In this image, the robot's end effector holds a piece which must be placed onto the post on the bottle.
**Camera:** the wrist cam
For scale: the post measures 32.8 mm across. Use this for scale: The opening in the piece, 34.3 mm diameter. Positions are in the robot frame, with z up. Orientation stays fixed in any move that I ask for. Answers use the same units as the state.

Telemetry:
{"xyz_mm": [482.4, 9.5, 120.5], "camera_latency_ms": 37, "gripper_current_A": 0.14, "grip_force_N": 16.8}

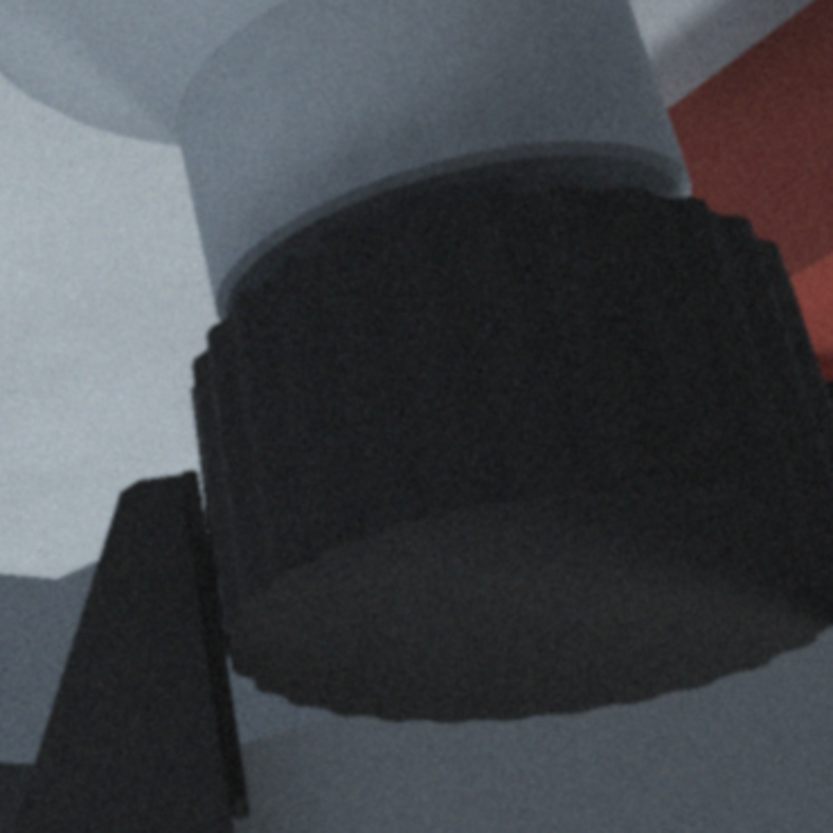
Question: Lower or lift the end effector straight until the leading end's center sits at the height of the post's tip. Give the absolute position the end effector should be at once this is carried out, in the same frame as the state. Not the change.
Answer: [482.4, 9.5, 112.8]
